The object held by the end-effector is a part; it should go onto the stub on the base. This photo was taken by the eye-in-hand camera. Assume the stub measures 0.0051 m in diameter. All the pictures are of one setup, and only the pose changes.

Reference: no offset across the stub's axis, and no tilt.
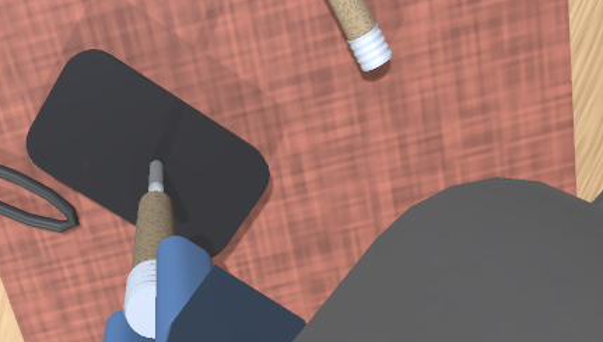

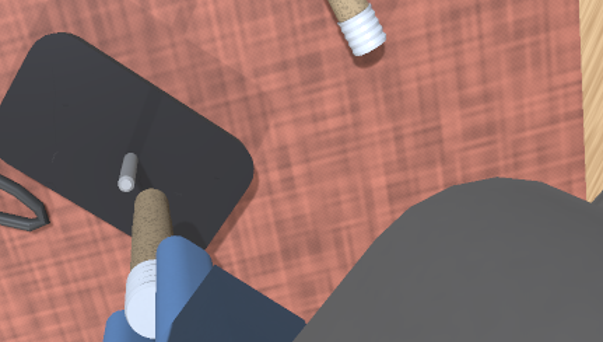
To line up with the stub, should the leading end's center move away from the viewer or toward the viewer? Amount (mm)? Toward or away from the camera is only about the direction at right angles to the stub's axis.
4.9 mm toward

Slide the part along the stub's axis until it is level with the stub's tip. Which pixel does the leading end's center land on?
x=151, y=203

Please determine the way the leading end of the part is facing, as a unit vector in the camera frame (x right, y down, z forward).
[-0.02, -0.34, 0.94]

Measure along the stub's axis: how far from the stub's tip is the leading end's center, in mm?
Can't tell exactly when looking along the axis: probably 0 to 9 mm. A side view would settle it.

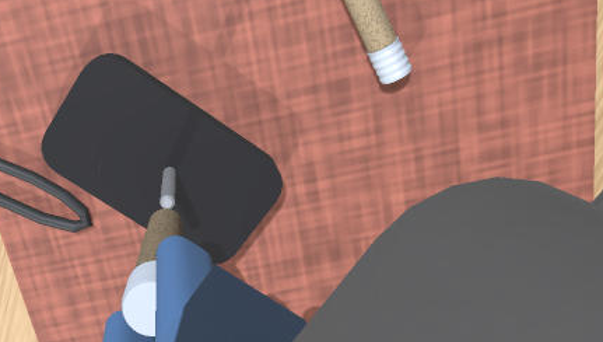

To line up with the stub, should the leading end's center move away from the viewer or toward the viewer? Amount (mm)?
0.1 mm away

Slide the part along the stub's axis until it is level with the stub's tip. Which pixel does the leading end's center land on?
x=167, y=202

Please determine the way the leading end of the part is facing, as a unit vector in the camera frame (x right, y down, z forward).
[0.05, -0.25, 0.97]

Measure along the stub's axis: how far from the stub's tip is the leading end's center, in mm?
21.5 mm

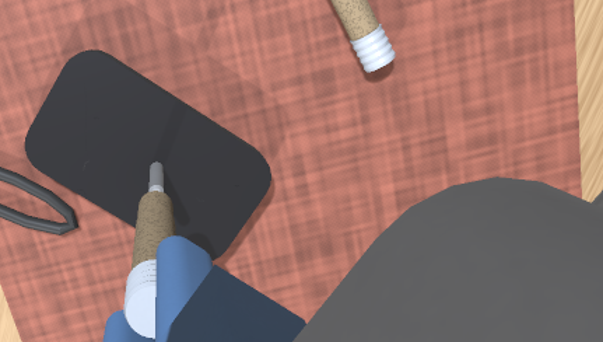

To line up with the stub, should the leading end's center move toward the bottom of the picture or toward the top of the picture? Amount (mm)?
0.0 mm

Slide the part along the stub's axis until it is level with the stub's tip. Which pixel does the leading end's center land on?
x=155, y=192

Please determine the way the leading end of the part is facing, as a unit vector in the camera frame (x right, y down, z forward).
[0.00, -0.33, 0.94]

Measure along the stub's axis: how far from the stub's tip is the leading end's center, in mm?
Can't tell exactly when looking along the axis: probably 2 to 25 mm. A side view would settle it.
